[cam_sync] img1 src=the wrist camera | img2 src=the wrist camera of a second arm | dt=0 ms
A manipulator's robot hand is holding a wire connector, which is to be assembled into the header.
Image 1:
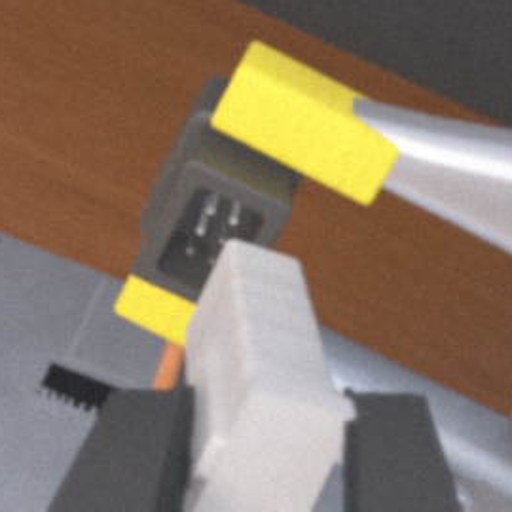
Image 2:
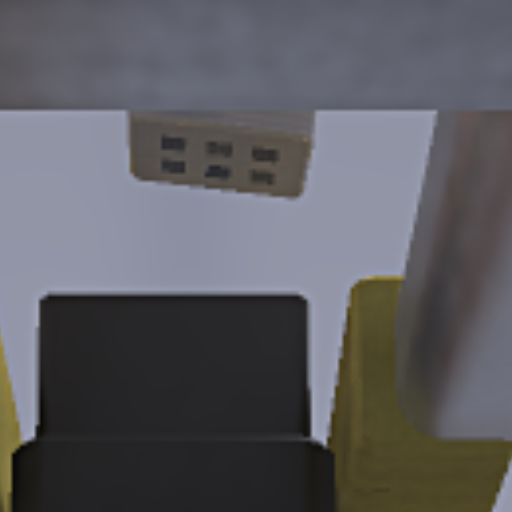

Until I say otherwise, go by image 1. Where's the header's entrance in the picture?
(209, 243)
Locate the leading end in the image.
(242, 297)
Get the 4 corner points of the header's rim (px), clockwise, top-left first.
(197, 184), (267, 216), (221, 300), (152, 269)
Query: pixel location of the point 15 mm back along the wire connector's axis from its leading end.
(257, 399)
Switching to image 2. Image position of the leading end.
(218, 161)
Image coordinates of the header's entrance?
(175, 347)
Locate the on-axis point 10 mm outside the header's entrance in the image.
(175, 213)
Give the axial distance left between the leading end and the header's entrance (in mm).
11
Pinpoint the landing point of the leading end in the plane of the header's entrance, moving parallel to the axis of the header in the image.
(218, 313)
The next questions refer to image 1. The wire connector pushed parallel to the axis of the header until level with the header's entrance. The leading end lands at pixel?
(251, 238)
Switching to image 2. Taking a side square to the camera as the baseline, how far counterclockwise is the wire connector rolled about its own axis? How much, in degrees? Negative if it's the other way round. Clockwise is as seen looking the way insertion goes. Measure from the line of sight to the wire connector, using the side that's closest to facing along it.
-1
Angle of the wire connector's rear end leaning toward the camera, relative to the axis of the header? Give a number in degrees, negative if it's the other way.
9
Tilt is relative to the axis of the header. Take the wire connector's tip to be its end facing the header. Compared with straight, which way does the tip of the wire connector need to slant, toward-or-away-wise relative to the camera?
Toward the camera
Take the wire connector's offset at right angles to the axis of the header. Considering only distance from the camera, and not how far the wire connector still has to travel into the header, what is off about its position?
It is too close to the camera
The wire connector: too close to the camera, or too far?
Too close
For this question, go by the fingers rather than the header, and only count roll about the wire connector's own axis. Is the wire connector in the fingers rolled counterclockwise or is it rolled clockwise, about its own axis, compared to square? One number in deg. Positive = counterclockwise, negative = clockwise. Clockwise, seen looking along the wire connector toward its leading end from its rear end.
-25
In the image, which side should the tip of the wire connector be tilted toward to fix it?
Right
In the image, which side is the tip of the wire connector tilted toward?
Left
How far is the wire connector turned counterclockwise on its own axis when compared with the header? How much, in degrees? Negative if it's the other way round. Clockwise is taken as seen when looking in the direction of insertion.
2
